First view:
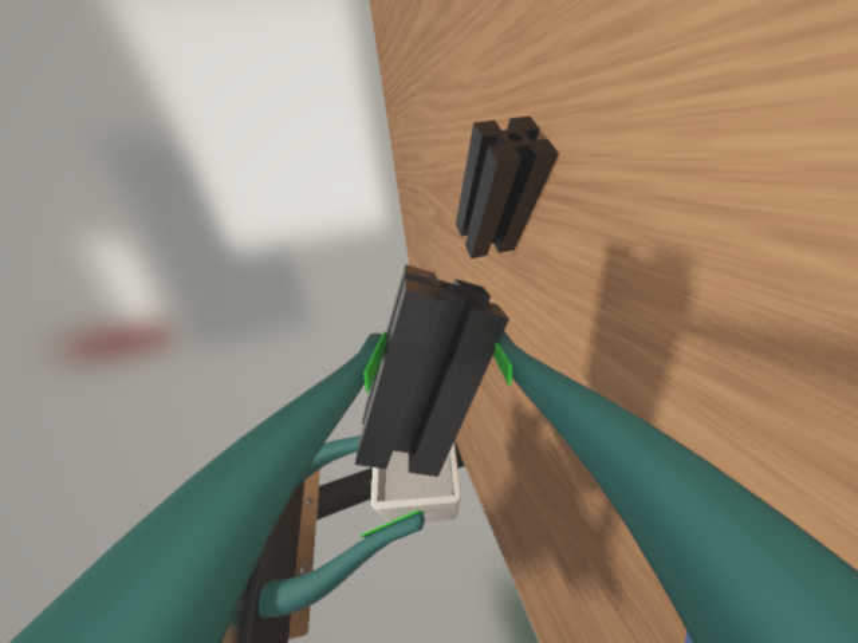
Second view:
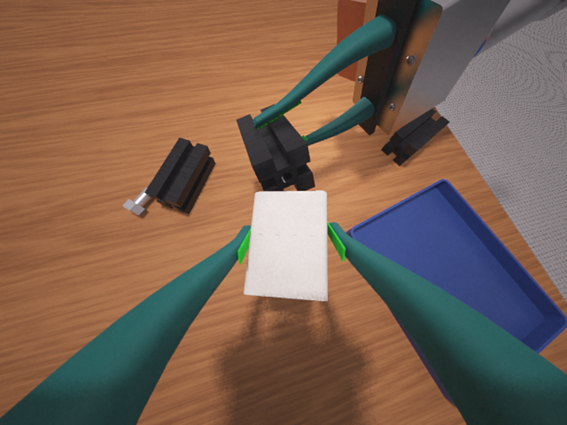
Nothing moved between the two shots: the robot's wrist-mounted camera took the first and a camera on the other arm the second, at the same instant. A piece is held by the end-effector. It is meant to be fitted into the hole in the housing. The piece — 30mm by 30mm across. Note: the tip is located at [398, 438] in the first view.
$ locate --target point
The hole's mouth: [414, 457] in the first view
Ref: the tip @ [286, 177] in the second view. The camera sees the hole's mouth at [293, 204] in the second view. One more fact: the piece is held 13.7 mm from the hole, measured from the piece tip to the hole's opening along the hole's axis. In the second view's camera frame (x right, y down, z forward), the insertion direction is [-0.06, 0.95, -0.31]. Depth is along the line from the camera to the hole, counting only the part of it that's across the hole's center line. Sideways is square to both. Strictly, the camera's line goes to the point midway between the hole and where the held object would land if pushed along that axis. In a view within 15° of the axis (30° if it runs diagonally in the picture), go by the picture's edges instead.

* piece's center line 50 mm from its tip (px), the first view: [437, 327]
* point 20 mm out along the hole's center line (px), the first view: [409, 441]
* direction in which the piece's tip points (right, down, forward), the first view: [-0.30, 0.88, 0.37]
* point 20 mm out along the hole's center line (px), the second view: [295, 172]
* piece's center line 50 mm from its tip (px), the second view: [266, 139]
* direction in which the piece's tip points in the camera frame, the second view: [0.29, 0.68, -0.67]
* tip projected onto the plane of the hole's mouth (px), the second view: [285, 200]
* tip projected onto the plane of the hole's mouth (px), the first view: [402, 449]
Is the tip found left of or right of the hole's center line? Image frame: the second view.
left
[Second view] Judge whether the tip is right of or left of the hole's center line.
left
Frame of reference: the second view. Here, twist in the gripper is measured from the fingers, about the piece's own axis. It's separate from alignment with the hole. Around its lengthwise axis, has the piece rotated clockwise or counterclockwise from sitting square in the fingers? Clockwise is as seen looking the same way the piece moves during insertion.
counterclockwise
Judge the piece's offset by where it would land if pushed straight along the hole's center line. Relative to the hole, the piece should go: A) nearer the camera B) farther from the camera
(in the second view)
B
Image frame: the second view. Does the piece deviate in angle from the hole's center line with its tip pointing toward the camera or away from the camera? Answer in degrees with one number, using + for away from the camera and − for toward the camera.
-27
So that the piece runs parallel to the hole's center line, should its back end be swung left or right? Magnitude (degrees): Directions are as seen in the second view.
right, 20°
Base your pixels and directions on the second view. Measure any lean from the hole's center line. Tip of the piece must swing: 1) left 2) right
1
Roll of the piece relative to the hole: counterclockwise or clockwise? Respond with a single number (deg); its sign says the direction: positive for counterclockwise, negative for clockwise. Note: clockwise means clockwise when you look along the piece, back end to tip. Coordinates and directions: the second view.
-2
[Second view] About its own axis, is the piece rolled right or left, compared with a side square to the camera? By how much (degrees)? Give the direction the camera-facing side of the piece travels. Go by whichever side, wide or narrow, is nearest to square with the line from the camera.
right, 8°
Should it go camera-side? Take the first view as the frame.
Yes.
